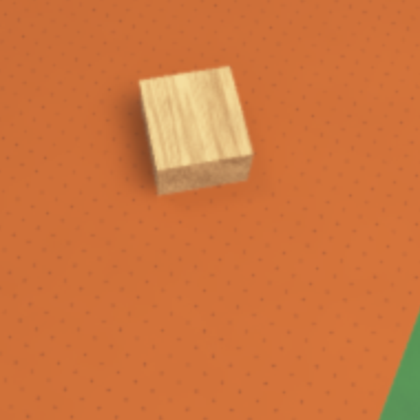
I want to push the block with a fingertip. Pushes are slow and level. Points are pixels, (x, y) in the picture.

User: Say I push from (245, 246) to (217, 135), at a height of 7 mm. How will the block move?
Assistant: It slides, and turns counterclockwise by about 40° (seen from above).
